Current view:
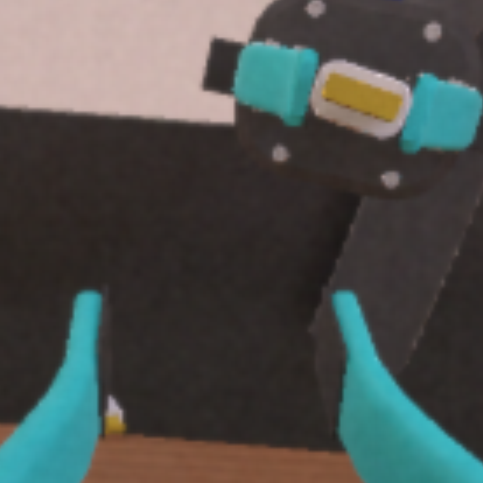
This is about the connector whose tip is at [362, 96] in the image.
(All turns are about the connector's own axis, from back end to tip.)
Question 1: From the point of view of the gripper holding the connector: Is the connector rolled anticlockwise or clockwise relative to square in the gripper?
anticlockwise
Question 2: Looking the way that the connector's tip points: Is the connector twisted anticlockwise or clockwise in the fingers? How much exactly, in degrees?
7° anticlockwise
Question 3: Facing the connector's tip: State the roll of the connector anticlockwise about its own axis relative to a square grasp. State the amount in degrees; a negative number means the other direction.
-7
